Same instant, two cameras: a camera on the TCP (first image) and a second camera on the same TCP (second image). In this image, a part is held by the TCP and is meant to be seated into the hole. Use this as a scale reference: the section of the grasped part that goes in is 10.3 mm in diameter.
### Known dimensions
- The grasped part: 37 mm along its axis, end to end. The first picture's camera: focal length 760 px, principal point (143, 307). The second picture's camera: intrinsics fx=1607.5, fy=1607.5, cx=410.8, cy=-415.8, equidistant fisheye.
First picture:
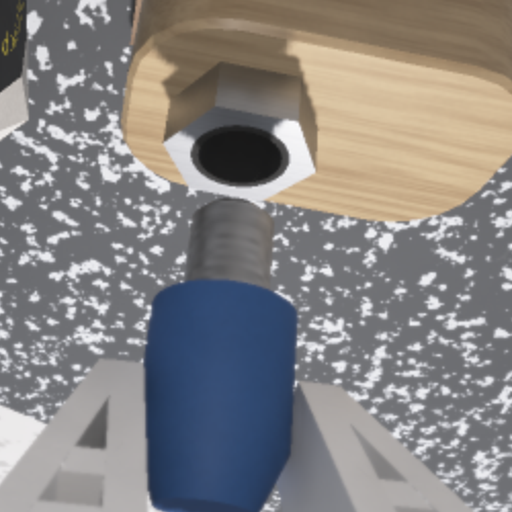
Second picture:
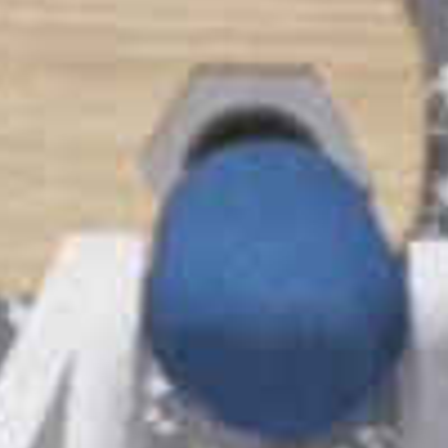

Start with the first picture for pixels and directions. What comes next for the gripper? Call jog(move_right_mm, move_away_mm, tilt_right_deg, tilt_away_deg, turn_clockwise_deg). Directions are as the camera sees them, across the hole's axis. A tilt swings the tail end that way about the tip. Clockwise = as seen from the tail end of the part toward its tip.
jog(0.0, 0.0, 0, 0, 0)
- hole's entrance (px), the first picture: (239, 157)
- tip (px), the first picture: (233, 213)
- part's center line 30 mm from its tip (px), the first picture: (210, 446)
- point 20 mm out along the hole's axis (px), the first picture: (225, 293)
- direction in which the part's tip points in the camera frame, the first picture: [0.13, -0.89, 0.43]
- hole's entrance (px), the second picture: (254, 174)
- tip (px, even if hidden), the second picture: (259, 201)
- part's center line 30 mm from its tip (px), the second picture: (278, 321)
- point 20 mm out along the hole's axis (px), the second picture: (265, 239)
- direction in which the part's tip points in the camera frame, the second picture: [-0.13, 0.11, 0.99]
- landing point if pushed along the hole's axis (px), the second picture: (255, 174)
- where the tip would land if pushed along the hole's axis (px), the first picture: (239, 157)
